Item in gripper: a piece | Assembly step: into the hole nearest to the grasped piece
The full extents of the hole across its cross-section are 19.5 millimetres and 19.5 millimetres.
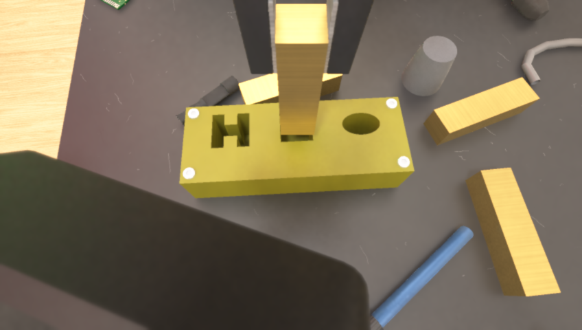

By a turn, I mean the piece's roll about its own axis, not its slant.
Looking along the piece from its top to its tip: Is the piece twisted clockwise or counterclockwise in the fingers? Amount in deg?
0°
